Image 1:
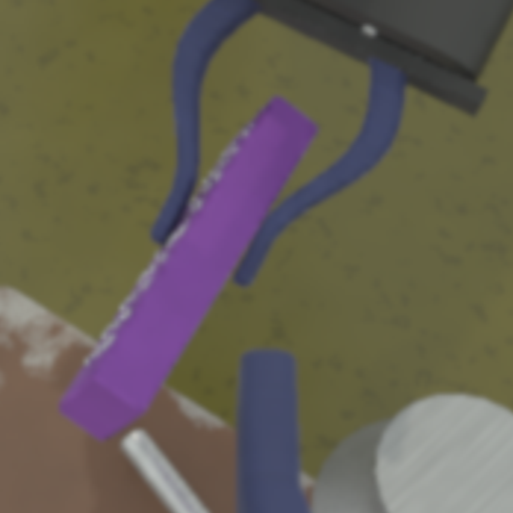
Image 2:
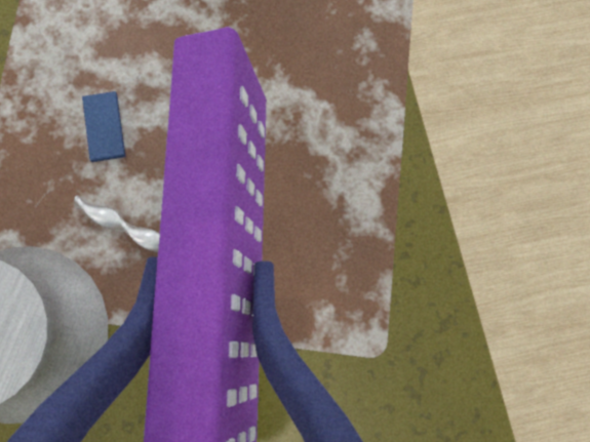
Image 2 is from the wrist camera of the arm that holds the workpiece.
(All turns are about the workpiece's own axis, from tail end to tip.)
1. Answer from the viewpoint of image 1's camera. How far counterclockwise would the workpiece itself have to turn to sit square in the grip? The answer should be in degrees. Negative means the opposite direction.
18
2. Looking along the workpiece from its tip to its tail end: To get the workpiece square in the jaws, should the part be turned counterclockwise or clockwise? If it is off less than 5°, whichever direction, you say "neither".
Counterclockwise
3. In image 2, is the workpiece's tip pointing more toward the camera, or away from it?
Away
